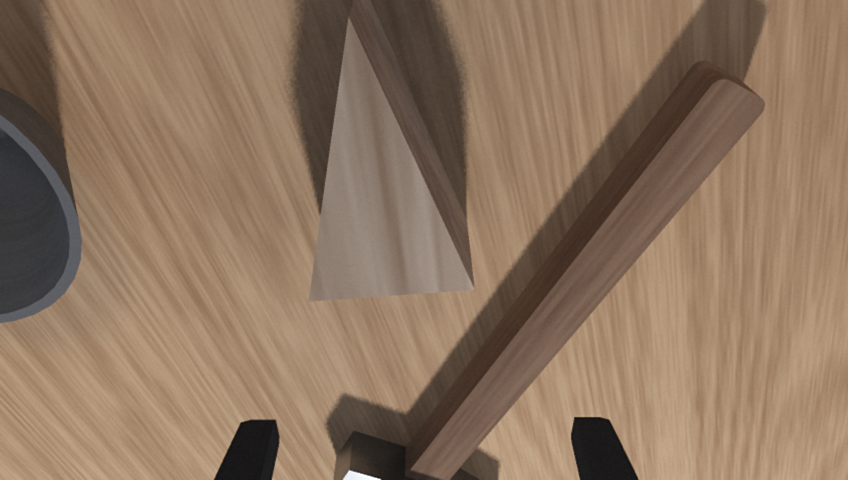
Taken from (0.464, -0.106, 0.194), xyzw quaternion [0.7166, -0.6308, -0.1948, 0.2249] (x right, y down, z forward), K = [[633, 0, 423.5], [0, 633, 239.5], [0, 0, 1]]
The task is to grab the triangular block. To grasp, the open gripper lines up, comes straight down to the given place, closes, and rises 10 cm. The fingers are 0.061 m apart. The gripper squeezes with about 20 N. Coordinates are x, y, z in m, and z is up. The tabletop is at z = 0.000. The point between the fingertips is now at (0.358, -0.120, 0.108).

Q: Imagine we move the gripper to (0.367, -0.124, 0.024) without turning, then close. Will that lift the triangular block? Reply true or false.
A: false
